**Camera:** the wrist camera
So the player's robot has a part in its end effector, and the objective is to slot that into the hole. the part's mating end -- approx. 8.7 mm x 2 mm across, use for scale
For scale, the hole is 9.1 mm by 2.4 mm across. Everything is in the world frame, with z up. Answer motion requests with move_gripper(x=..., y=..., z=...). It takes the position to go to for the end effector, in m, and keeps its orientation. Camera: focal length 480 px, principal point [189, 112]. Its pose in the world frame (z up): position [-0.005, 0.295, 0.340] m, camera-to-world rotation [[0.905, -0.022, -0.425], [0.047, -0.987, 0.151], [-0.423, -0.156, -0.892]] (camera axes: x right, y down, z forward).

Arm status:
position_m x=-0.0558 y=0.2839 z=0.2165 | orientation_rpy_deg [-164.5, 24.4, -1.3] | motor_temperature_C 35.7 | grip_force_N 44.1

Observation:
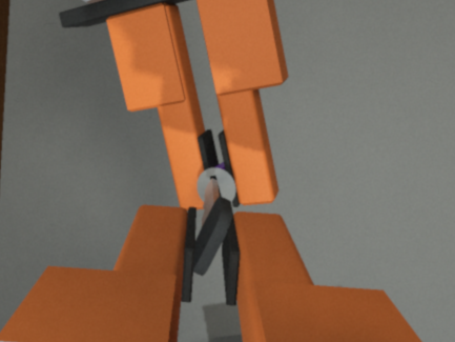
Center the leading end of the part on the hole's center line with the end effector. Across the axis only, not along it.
move_gripper(x=-0.0554, y=0.2825, z=0.2161)
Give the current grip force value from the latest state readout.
44.1 N
